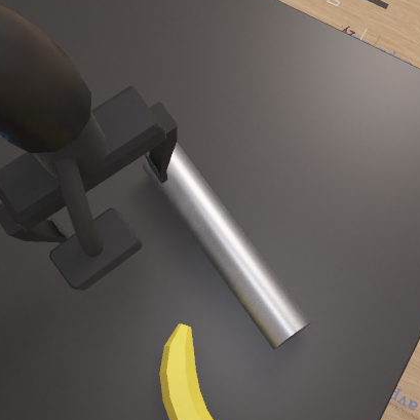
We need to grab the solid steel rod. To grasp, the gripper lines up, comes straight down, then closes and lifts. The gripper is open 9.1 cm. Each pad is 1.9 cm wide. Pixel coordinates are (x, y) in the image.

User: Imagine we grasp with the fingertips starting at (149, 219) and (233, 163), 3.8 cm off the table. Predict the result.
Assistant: It slips out of the fingers as they lift.
